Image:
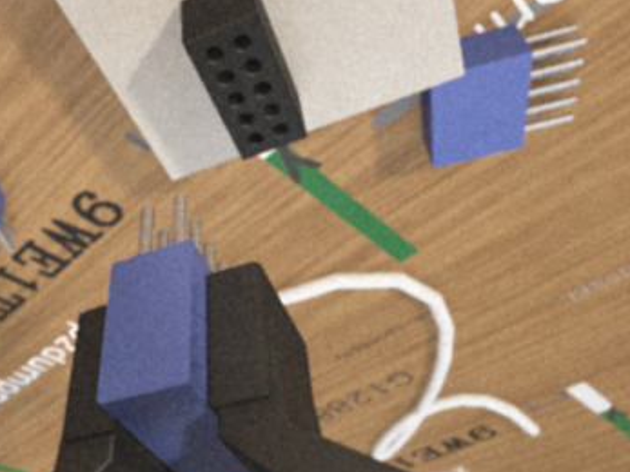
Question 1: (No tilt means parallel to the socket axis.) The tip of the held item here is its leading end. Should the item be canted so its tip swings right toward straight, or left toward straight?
Left
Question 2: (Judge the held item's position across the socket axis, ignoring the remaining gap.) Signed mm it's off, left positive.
11.2 mm
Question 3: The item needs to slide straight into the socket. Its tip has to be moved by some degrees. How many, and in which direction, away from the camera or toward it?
2 degrees, toward the camera.
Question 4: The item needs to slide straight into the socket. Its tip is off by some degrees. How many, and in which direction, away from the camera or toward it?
2 degrees, away from the camera.
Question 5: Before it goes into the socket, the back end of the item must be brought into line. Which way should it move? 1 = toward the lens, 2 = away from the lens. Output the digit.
2
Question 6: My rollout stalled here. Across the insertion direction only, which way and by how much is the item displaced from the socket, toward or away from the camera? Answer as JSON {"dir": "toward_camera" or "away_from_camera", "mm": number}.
{"dir": "away_from_camera", "mm": 0.9}
